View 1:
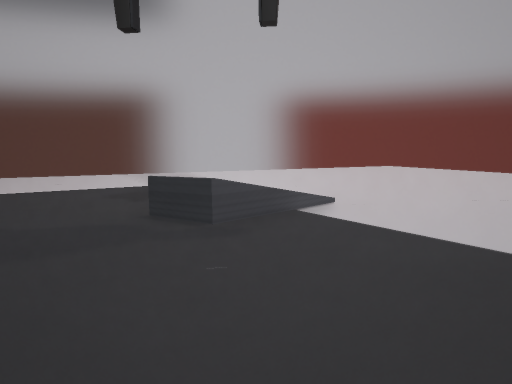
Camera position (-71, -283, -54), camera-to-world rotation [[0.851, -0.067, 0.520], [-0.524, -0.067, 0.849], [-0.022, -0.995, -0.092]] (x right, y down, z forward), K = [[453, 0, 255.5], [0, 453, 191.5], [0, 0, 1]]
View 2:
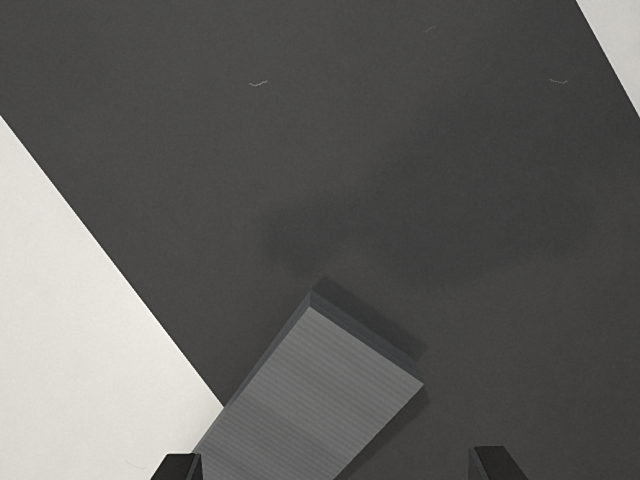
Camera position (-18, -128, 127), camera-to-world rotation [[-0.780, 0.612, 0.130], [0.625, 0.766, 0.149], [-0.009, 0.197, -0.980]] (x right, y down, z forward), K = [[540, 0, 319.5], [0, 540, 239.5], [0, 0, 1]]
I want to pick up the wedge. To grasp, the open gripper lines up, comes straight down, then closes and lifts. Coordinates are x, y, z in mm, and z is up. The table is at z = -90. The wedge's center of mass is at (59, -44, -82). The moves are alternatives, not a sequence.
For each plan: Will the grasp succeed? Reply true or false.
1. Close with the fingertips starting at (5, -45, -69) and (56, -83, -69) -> false
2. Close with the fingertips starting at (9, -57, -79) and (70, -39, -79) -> false
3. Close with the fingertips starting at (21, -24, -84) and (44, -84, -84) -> true
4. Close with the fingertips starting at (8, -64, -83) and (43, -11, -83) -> false
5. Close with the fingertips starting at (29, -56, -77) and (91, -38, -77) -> false
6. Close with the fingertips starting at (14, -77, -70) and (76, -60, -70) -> false
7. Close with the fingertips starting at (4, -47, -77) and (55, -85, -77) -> false
